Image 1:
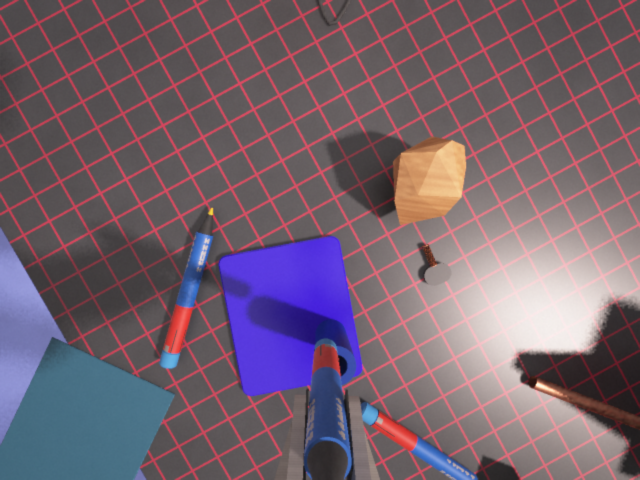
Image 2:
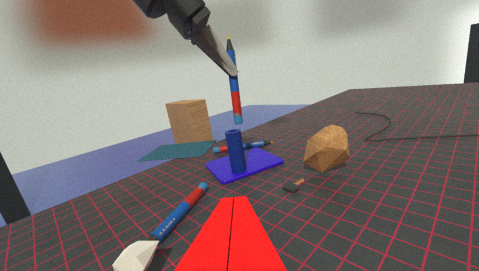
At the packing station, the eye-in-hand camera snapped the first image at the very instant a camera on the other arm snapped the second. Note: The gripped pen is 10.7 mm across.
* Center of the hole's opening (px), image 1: (336, 366)
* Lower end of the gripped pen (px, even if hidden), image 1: (325, 349)
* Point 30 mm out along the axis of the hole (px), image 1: (340, 394)
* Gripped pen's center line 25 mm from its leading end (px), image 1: (325, 367)
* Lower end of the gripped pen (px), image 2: (238, 123)
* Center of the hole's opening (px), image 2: (232, 131)
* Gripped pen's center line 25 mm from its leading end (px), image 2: (236, 103)
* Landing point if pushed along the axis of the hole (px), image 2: (239, 128)
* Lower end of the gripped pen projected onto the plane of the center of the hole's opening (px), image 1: (325, 345)

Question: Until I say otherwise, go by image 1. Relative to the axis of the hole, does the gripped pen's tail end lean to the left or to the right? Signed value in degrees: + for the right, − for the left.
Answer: -1

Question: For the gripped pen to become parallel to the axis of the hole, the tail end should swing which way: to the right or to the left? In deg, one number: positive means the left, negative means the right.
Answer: -1

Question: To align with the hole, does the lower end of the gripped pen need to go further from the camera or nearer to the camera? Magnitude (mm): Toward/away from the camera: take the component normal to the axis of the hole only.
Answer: 11 mm further

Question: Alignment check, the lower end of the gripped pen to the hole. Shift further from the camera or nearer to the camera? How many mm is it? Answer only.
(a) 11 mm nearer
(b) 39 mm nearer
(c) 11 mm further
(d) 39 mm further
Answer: c

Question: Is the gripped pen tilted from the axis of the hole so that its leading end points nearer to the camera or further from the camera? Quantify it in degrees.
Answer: 3 deg further

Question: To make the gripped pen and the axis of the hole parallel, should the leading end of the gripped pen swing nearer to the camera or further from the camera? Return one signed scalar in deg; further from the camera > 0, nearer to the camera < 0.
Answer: -3

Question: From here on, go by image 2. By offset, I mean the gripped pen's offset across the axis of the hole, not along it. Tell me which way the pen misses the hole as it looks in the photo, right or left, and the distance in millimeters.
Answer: Right, 9 millimeters

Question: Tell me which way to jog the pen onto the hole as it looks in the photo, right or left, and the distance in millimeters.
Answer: Left, 9 millimeters

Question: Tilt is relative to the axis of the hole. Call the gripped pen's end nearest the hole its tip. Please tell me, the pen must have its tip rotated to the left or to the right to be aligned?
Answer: To the right.

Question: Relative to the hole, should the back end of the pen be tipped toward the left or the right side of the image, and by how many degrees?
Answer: Toward the left side, 2 degrees
